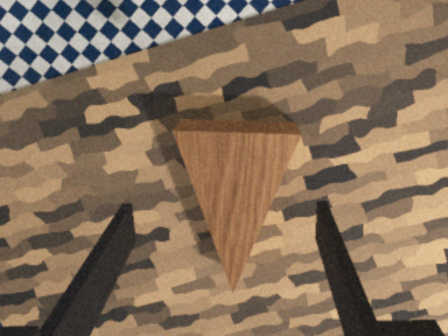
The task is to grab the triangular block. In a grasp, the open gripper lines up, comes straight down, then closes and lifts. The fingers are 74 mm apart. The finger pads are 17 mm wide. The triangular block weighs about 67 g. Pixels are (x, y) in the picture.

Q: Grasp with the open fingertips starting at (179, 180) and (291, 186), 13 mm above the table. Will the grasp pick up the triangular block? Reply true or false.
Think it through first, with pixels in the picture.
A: Way in: clear.
The fingers overlap it by 12 mm from their tips.
Width at the pads: 56 mm
Once gripped, the pads press on it about 20° from head-on.
Weight: about 67 g
Center of mass: (236, 182), 0 mm horizontally from the middle of where it's gripped
The pads can hold that.
Answer: true
